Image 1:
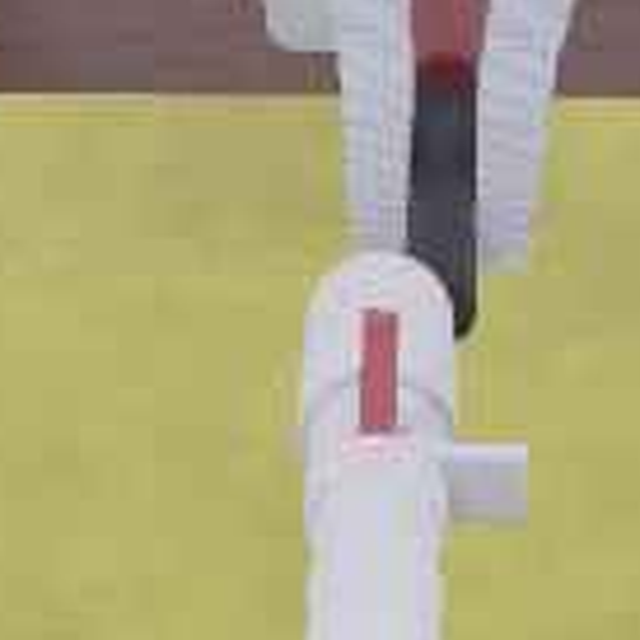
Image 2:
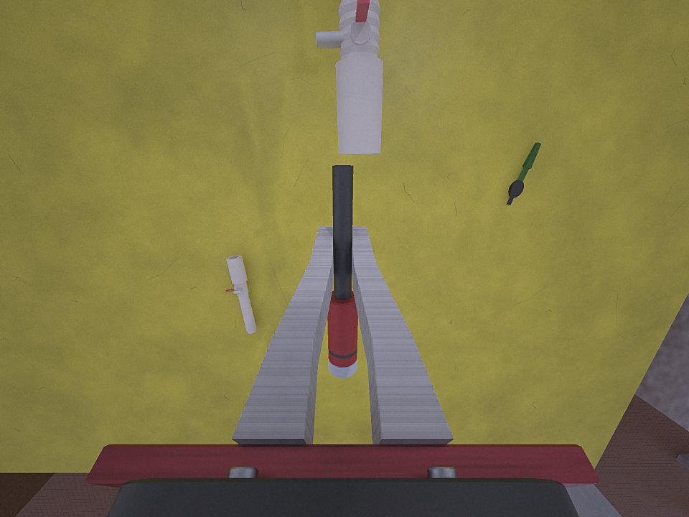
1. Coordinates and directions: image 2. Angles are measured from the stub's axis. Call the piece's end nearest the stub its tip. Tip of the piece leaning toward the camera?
No
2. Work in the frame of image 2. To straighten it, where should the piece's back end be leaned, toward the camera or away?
It should be leaned away from the camera.
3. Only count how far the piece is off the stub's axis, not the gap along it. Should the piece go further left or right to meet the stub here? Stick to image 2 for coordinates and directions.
left
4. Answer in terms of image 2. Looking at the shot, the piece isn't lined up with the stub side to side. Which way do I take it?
Left
